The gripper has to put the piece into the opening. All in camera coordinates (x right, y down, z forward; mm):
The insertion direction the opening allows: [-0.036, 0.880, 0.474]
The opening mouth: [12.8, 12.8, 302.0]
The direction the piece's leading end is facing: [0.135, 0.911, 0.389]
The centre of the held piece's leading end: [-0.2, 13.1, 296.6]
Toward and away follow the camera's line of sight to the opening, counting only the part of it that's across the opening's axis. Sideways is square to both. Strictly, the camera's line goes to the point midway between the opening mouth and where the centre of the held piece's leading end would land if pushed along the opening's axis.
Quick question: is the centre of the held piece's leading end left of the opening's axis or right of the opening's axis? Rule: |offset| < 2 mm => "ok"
left

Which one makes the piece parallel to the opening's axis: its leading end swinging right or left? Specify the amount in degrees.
10.0 degrees left

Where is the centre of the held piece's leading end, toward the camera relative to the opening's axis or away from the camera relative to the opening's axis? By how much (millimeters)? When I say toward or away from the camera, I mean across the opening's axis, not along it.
5.4 mm toward

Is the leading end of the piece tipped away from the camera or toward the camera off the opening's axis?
toward
